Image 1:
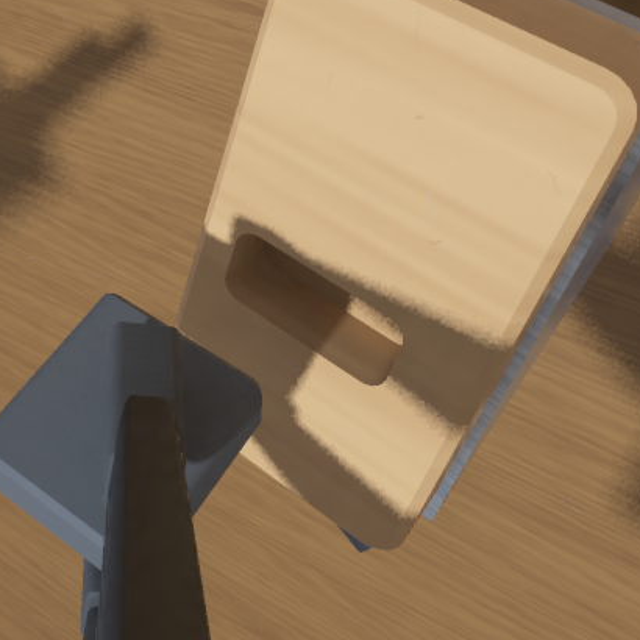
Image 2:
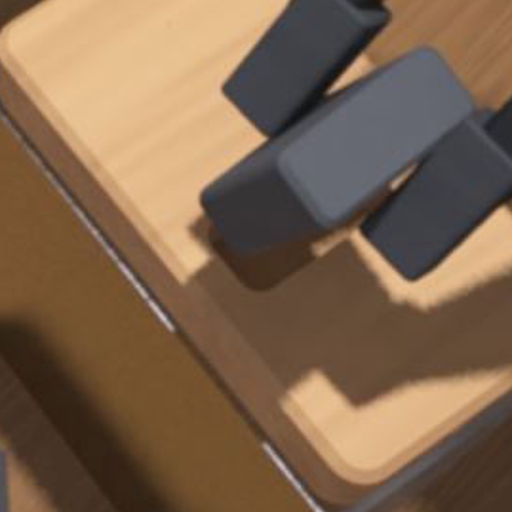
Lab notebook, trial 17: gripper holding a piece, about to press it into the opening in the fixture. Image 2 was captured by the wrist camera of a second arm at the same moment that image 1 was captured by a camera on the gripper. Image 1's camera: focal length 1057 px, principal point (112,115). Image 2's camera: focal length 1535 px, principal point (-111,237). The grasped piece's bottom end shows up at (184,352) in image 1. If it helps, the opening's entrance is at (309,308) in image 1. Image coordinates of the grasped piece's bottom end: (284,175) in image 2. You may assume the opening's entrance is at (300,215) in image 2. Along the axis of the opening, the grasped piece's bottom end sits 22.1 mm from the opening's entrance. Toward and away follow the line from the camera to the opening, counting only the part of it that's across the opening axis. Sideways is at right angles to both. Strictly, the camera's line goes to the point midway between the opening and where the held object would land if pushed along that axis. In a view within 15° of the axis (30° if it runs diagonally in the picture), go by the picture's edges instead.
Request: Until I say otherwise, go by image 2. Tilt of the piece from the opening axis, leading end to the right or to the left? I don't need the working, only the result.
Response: left

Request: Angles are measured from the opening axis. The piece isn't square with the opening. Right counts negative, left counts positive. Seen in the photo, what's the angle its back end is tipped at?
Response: -17°

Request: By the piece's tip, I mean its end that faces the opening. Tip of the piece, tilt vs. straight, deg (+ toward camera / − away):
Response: -7°

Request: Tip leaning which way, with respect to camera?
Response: Away from the camera.

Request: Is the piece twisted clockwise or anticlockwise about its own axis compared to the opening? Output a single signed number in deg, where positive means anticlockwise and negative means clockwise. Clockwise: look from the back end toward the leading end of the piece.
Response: 4

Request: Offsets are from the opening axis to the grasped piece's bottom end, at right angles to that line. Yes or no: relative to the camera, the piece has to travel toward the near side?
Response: No
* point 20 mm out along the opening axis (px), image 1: (236,381)
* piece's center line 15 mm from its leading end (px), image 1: (117,436)
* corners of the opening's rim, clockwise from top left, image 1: (241,225), (409,330), (379,394), (220,289)
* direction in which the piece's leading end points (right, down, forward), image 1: [0.61, -0.61, 0.49]
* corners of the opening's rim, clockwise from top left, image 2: (198,231), (344,133), (403,198), (255,300)
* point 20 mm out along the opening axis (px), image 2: (329,158)
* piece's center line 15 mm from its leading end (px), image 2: (332,154)
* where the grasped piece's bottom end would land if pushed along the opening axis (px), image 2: (257,236)
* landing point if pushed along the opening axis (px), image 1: (268,276)

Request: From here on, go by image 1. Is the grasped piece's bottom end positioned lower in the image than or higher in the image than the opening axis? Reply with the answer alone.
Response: higher
